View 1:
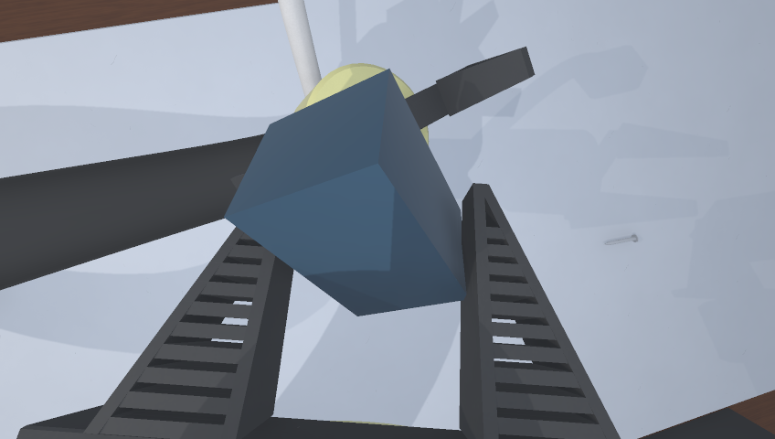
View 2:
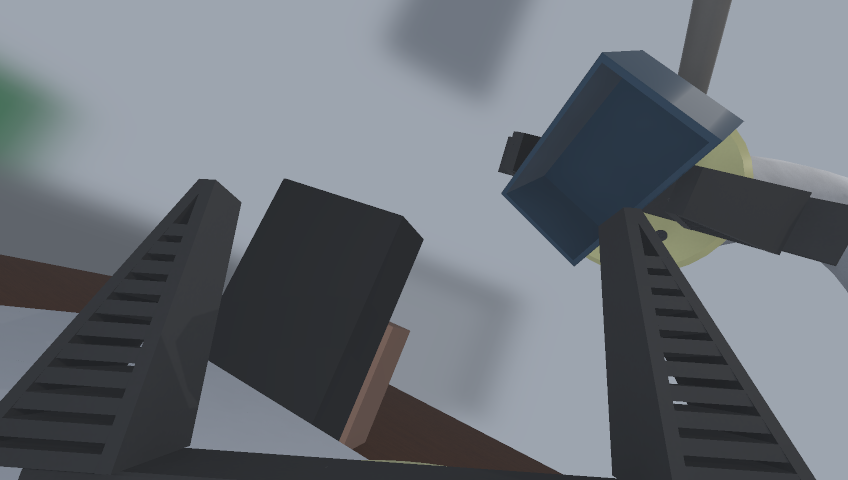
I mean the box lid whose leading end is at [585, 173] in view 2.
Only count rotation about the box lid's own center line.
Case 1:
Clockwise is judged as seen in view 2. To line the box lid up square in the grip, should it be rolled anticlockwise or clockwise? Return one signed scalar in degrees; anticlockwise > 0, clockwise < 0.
28.8
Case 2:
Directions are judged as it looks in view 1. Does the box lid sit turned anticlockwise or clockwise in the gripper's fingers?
anticlockwise
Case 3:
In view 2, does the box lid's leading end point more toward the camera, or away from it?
toward
